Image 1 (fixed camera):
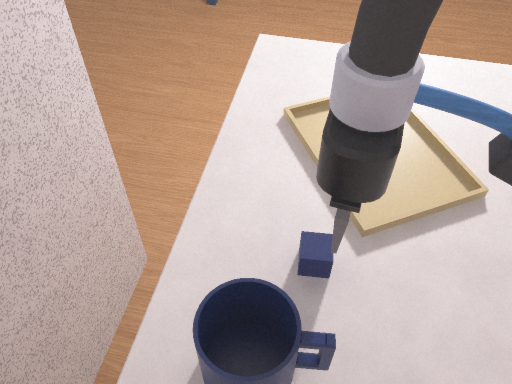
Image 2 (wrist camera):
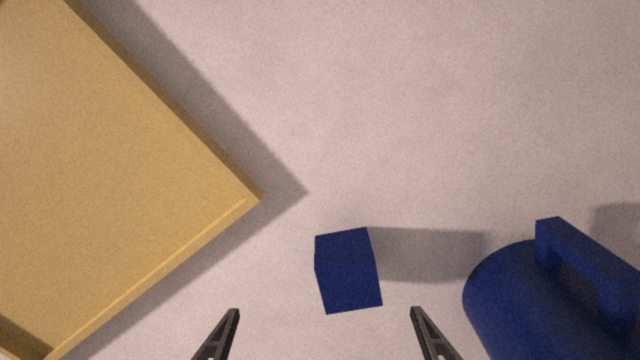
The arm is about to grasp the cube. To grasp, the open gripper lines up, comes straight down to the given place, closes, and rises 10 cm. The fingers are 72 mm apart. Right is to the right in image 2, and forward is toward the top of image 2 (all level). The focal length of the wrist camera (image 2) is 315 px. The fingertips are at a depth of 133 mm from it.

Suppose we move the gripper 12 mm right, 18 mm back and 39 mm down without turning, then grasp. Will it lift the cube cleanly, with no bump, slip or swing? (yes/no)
yes

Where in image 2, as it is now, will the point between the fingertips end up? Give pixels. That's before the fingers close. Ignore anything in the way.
[344, 283]

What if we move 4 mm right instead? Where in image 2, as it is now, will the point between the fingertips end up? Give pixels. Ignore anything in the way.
[334, 311]
